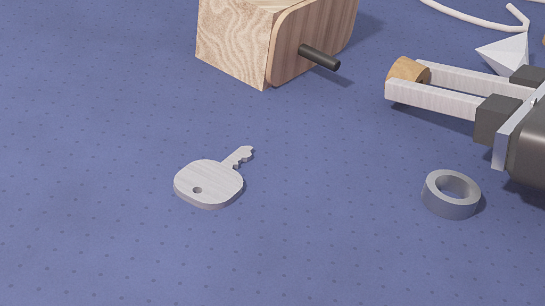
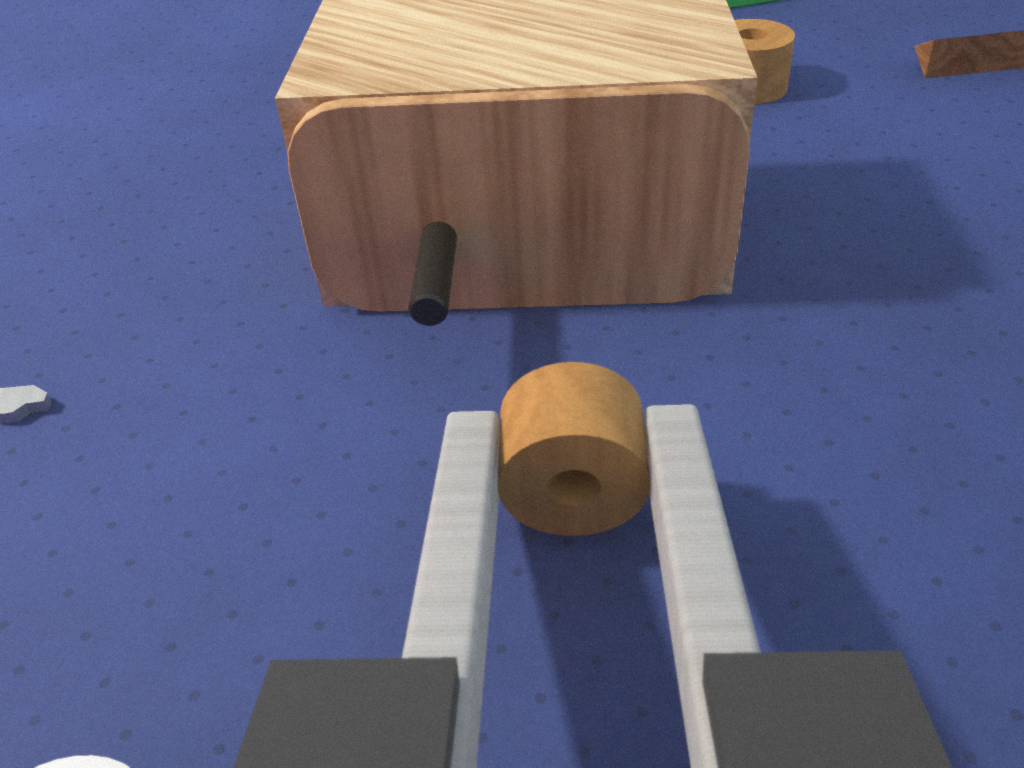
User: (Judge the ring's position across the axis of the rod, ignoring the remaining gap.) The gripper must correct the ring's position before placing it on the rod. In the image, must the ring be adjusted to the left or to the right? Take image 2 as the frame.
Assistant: To the left

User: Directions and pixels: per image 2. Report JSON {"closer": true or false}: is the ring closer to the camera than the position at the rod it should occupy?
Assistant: {"closer": false}
